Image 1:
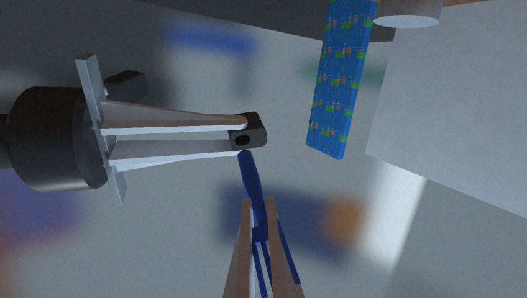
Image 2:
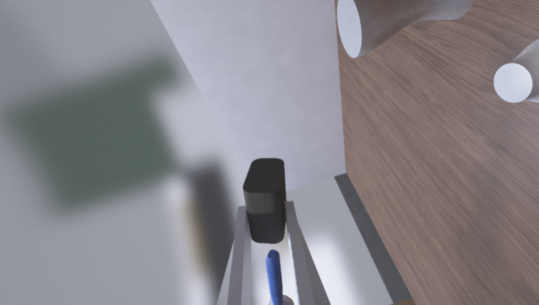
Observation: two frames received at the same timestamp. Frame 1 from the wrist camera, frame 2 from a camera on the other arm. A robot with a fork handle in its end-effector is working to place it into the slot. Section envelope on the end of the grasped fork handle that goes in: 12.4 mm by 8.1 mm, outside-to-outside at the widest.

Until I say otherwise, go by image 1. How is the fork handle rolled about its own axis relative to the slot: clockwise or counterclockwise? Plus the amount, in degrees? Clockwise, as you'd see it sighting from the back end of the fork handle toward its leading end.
counterclockwise, 14°
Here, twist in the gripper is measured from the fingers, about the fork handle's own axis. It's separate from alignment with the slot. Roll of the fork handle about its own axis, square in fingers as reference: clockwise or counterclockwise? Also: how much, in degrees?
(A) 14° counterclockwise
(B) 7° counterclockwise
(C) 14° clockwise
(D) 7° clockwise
A
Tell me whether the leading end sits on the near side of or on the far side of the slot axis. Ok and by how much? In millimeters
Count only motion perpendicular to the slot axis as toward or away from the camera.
near side, 0.6 mm
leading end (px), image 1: [243, 152]
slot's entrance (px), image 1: [242, 140]
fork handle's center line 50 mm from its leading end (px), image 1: [254, 191]
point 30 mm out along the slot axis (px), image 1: [247, 158]
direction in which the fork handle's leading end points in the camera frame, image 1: [-0.21, -0.52, 0.83]
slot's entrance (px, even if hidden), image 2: [269, 228]
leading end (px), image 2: [271, 253]
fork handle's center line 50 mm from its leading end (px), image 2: [277, 297]
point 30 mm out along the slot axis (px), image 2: [272, 260]
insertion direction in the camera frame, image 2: [-0.08, -0.87, -0.50]
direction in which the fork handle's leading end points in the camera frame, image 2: [-0.09, -0.87, -0.49]
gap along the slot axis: 20.8 mm
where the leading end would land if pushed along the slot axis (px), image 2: [269, 231]
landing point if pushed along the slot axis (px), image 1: [240, 140]
